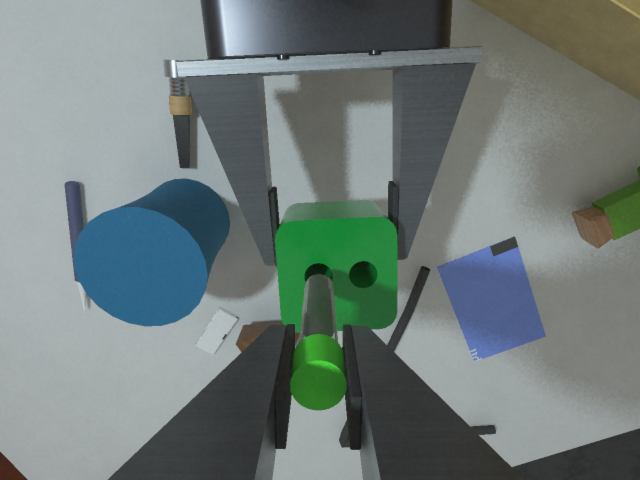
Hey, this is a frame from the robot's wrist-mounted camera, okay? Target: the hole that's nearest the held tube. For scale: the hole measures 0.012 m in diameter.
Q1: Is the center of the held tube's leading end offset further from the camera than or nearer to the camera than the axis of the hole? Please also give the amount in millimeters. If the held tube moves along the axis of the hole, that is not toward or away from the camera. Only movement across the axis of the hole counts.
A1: 0 mm

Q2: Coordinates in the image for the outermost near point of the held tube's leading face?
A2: (319, 274)

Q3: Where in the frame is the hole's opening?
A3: (318, 276)

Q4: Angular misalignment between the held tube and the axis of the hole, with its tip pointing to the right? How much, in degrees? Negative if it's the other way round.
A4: 0

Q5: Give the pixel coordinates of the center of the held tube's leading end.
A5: (319, 286)

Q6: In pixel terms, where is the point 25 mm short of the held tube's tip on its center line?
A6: (318, 313)

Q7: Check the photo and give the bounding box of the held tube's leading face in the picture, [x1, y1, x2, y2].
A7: [306, 274, 331, 298]

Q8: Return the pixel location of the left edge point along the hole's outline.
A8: (304, 277)

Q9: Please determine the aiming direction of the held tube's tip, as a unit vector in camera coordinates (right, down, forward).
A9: [0.00, -0.25, 0.97]

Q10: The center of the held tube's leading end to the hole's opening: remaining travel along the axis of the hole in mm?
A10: 12 mm

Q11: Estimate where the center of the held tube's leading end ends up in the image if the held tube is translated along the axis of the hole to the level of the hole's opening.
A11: (319, 276)

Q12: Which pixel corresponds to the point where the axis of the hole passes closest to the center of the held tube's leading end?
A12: (318, 287)

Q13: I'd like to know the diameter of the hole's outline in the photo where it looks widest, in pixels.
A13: 29

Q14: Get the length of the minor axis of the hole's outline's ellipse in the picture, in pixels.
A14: 27

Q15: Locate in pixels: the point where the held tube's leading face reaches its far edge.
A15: (319, 298)

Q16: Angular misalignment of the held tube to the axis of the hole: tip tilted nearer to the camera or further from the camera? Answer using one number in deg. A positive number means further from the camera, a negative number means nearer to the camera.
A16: 0
